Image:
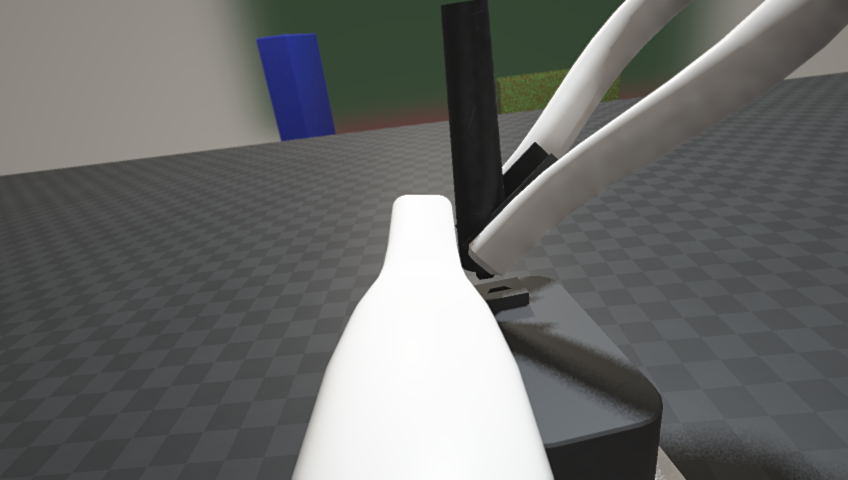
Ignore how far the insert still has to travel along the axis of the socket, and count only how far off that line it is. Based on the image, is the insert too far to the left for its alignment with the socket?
Yes
